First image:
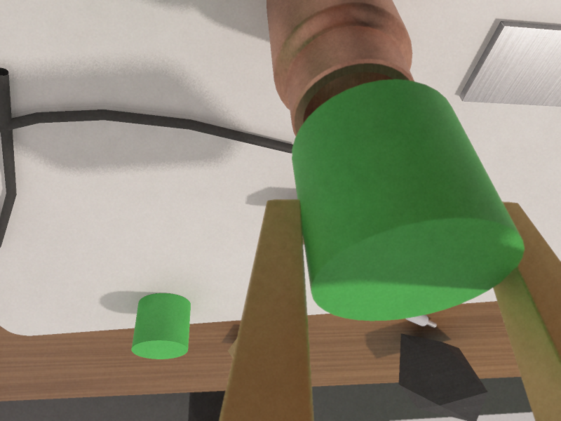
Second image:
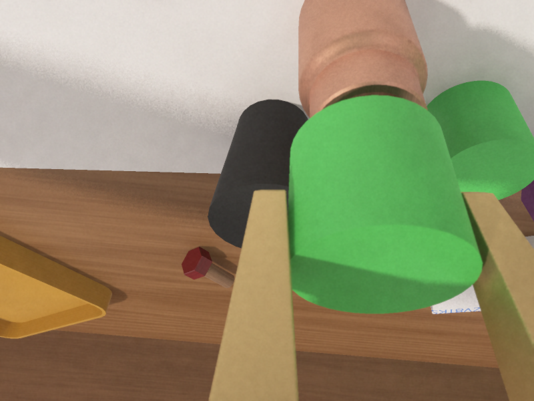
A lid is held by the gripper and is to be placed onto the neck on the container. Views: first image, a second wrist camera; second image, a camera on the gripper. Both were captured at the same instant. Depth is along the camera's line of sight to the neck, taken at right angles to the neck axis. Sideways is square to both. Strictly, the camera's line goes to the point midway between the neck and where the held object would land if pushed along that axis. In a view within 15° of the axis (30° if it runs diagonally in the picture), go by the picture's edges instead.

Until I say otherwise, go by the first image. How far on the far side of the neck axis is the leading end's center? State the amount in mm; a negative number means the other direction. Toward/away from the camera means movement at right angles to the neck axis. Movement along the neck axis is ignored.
1
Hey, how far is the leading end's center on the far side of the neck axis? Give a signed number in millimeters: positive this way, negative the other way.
1
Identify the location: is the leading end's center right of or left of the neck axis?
Right
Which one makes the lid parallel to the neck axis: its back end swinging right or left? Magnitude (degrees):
Left, 1°
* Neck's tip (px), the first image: (355, 117)
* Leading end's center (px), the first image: (372, 148)
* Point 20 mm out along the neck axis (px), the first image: (374, 186)
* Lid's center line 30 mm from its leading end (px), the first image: (412, 275)
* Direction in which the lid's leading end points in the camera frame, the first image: [-0.09, -0.79, 0.60]
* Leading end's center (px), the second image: (364, 155)
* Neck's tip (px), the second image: (368, 131)
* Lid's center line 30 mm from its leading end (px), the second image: (378, 274)
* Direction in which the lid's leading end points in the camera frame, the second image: [0.07, -0.79, 0.61]
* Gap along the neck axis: 9 mm
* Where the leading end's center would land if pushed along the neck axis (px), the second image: (360, 128)
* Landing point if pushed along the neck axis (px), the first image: (363, 119)
